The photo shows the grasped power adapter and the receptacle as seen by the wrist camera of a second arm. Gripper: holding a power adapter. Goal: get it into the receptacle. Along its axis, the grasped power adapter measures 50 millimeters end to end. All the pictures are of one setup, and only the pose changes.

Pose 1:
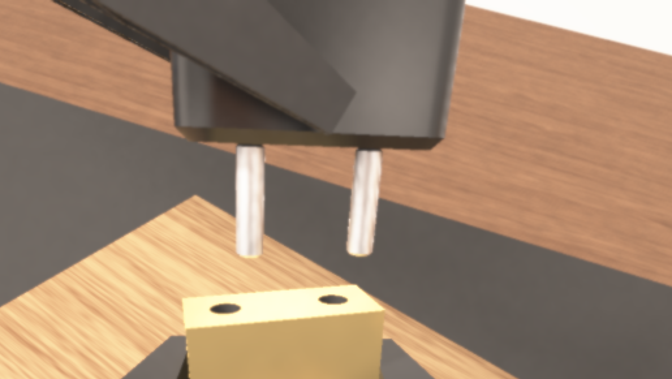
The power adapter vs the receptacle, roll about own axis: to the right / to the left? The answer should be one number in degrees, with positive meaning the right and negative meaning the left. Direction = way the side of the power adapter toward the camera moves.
-1
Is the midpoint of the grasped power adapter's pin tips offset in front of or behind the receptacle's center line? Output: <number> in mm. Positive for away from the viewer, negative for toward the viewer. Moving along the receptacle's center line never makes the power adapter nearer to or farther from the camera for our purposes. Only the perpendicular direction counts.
+1.4

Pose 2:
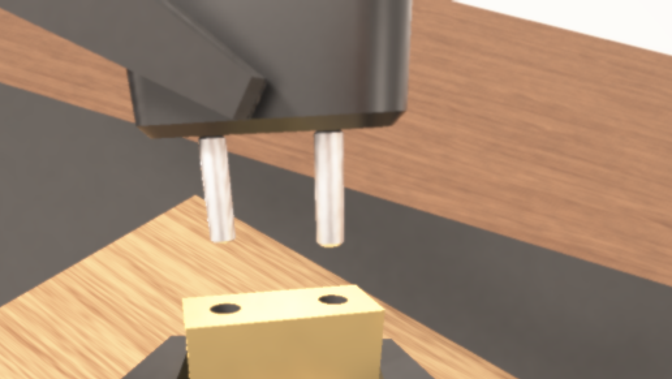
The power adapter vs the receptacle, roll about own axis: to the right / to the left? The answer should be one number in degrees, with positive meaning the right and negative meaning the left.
-32
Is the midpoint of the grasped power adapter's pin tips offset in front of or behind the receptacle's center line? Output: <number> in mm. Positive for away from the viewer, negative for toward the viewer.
+1.9

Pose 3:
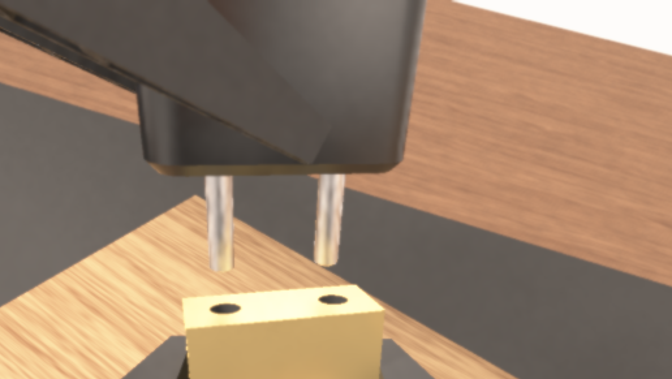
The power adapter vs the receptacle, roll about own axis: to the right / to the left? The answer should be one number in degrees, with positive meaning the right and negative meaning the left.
0
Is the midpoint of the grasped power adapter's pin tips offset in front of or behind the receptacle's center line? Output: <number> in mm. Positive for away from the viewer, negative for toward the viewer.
+6.1

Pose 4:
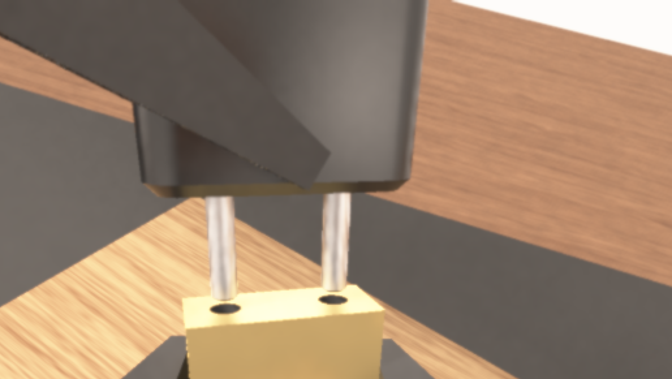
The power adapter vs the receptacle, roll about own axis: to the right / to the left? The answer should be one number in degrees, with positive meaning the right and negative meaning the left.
0
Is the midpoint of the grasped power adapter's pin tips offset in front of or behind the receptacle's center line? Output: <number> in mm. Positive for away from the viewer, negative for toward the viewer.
0.0

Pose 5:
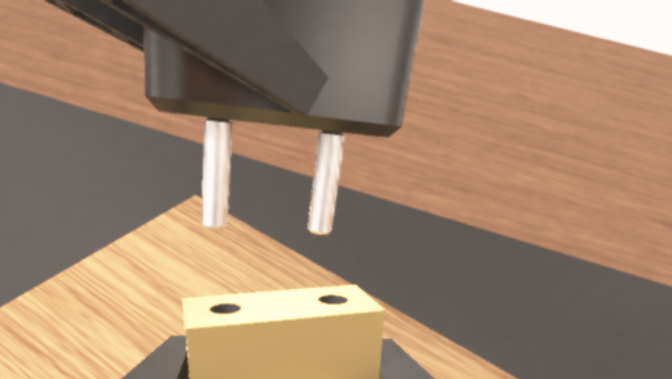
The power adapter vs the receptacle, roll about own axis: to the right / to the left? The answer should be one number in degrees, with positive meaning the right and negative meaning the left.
0
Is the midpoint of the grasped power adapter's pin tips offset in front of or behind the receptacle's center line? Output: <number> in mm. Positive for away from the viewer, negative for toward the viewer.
+7.5
